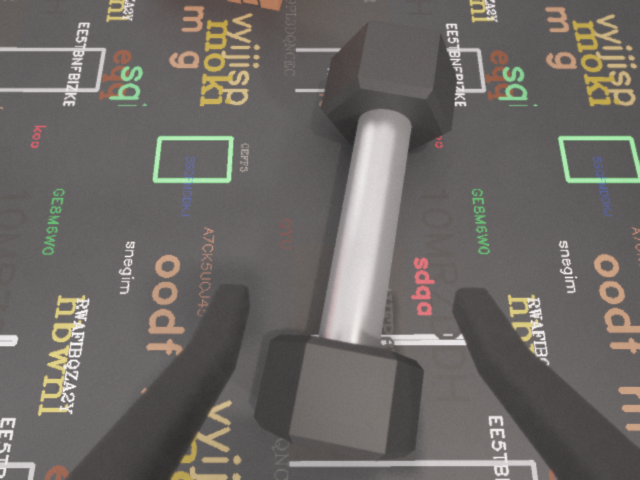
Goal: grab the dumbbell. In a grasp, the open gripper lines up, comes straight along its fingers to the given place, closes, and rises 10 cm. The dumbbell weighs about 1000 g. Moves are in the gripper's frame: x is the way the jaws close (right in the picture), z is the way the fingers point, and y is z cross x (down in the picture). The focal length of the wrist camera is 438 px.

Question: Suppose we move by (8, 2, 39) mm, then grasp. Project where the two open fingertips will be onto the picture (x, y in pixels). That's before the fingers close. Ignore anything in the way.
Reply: (285, 243) and (445, 245)

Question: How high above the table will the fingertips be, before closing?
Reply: 41 mm

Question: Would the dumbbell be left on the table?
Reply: Yes

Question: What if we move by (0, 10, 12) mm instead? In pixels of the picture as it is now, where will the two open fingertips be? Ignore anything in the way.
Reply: (256, 302) and (439, 305)

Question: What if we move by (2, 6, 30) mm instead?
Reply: (266, 265) and (433, 267)

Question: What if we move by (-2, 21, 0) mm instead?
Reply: (245, 351) and (435, 354)

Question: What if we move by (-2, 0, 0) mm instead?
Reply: (241, 298) and (445, 301)
